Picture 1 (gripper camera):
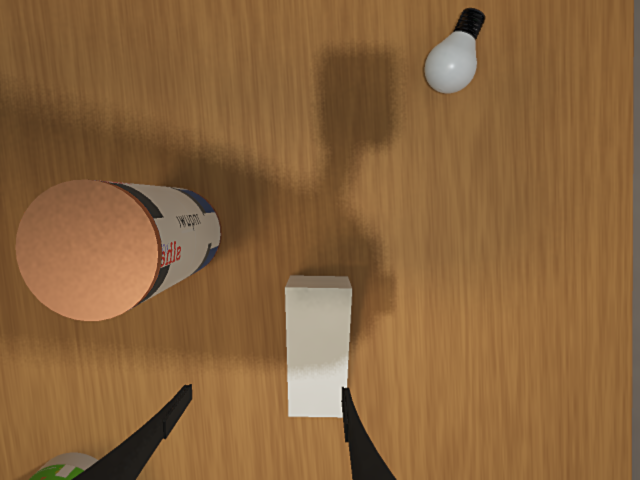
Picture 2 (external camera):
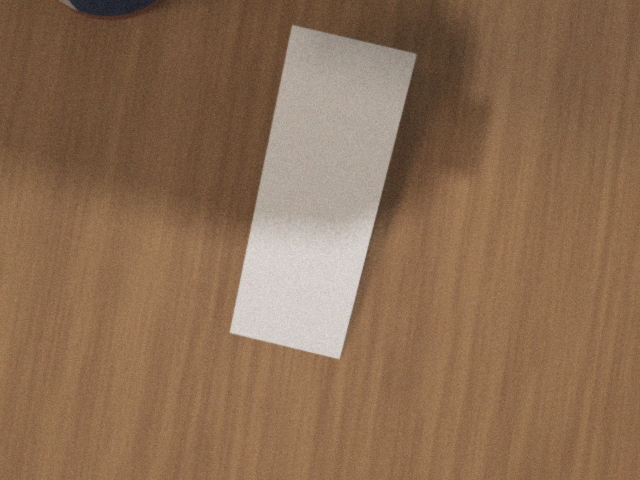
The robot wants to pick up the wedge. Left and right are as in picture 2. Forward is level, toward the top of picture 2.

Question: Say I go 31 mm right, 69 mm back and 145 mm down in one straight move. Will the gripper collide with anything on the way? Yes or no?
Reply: Yes
